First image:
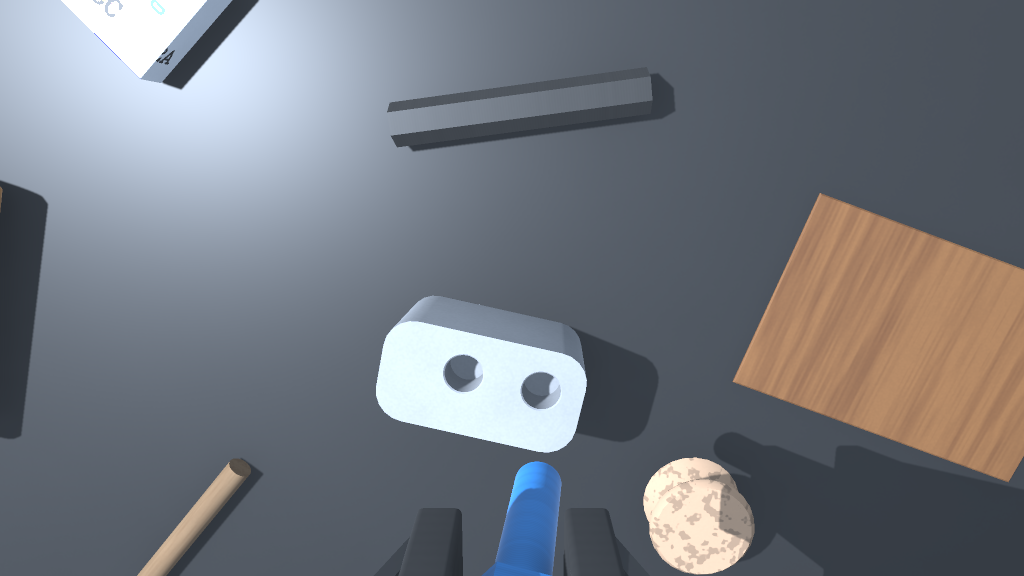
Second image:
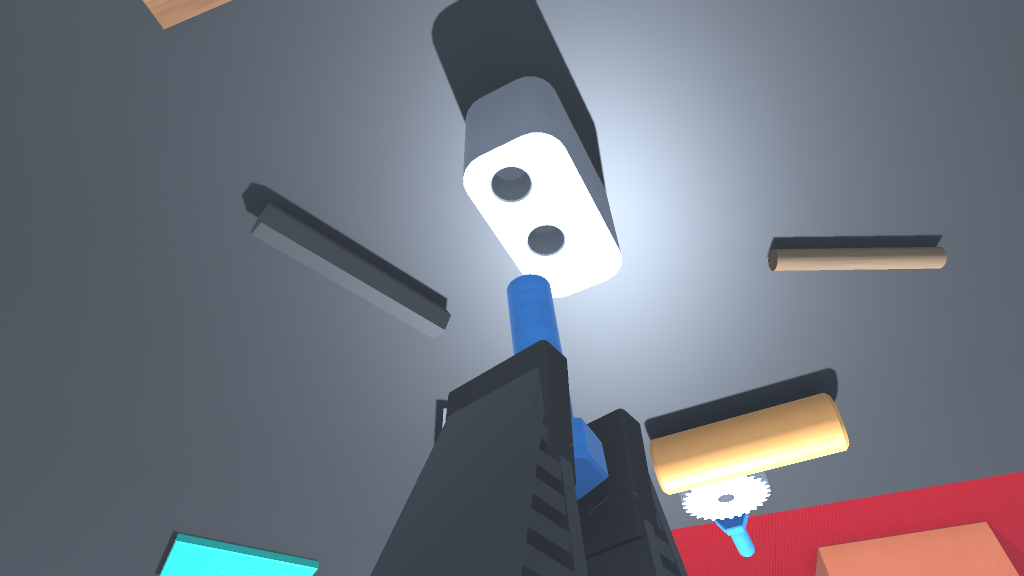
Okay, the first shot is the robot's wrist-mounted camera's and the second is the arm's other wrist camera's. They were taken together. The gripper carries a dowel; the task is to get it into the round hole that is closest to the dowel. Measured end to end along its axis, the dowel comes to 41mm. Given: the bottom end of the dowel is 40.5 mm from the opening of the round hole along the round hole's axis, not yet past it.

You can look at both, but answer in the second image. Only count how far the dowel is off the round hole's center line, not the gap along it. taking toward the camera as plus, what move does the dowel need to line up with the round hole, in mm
-2 mm

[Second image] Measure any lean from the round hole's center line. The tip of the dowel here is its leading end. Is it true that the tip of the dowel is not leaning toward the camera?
No

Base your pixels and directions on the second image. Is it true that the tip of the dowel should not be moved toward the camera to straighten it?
Yes

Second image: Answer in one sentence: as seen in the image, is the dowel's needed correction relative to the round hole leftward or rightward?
Its needed correction is leftward.

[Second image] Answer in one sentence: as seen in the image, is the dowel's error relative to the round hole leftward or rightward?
Its error is rightward.
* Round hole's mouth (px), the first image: (541, 391)
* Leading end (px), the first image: (538, 482)
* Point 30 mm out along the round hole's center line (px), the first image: (538, 443)
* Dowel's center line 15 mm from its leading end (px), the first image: (530, 528)
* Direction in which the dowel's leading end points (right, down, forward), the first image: [0.11, -0.22, 0.97]
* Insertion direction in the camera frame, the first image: [0.05, -0.21, 0.98]
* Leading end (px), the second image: (528, 290)
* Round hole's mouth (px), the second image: (511, 184)
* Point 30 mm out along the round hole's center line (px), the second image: (515, 263)
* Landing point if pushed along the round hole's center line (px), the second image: (520, 177)
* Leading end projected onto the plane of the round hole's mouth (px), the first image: (541, 402)

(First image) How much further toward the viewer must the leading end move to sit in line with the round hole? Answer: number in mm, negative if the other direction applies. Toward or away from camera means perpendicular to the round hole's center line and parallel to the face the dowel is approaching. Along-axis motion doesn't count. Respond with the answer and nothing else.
+3

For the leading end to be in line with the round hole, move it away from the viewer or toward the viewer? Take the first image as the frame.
Toward
